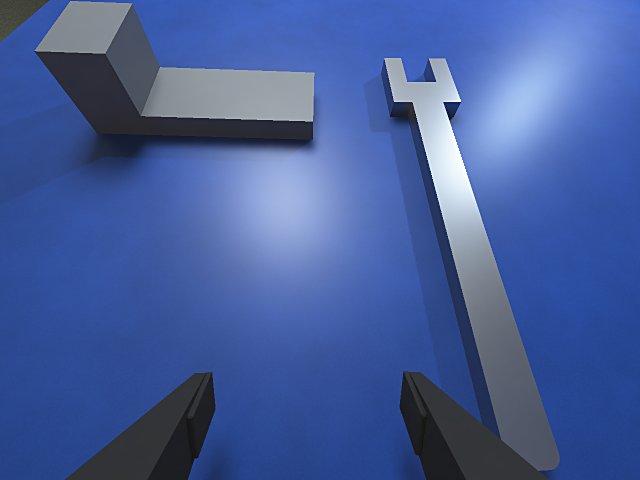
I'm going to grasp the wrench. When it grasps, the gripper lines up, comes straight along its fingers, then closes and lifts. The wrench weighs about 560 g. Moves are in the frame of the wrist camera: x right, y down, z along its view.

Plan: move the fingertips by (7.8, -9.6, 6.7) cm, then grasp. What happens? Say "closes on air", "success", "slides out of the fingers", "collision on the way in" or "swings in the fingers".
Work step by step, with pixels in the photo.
Open fingertips: (389, 167) and (505, 168)
Their height above the table: 1.4 cm
Way in: clear.
The fingers overlap it by 0.6 cm from their tips.
Width at the pads: 2.0 cm
Once gripped, the pads press on it head-on.
Weight: about 560 g
Center of mass: (446, 185)
The pads can hold that.
Answer: success

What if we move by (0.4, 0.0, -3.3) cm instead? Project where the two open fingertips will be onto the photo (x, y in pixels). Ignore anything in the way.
(187, 451) and (448, 447)

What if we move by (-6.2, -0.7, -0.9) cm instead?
(18, 380) and (224, 379)
